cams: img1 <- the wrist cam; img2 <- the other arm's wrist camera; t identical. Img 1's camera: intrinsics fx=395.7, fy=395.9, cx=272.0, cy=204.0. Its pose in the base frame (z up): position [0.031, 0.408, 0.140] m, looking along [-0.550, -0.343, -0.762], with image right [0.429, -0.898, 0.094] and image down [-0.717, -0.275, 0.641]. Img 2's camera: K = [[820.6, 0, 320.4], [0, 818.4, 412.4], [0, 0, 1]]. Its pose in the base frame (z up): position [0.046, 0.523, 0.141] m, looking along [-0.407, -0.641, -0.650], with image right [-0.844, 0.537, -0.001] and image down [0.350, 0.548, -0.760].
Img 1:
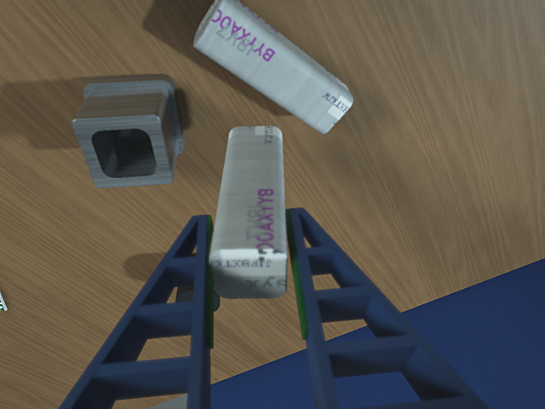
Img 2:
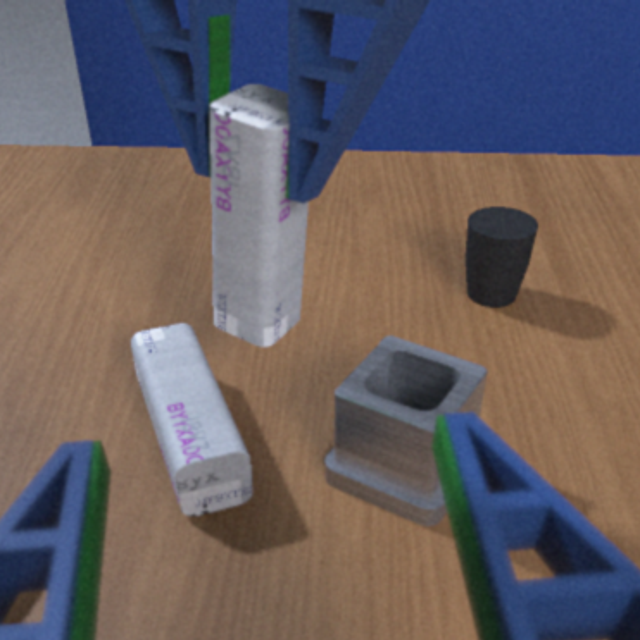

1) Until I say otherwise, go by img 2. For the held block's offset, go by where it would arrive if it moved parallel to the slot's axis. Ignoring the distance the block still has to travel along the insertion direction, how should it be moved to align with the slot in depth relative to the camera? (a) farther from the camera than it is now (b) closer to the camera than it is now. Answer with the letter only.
b
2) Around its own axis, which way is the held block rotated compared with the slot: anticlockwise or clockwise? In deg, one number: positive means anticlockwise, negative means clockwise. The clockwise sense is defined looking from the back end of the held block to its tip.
0
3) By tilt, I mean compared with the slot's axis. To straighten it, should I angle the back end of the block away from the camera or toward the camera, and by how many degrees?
Away from the camera, 3 degrees
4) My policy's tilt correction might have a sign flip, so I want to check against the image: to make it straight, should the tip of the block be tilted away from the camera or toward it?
The tip should be tilted toward the camera.
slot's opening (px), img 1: (125, 154)
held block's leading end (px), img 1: (256, 148)
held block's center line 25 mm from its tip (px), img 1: (253, 196)
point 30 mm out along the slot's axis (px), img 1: (104, 215)
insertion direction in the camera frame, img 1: [-0.09, -0.64, 0.76]
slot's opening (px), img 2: (412, 379)
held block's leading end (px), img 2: (257, 320)
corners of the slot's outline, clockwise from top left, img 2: (394, 347), (466, 371), (431, 415), (357, 388)
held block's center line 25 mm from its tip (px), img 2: (259, 230)
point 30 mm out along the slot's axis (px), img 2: (423, 262)
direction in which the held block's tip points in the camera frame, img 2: [-0.08, 0.72, 0.69]
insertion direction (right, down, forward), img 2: [0.00, 0.76, 0.65]
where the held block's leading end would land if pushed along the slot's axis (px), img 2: (257, 323)
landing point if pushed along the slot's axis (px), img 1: (256, 147)
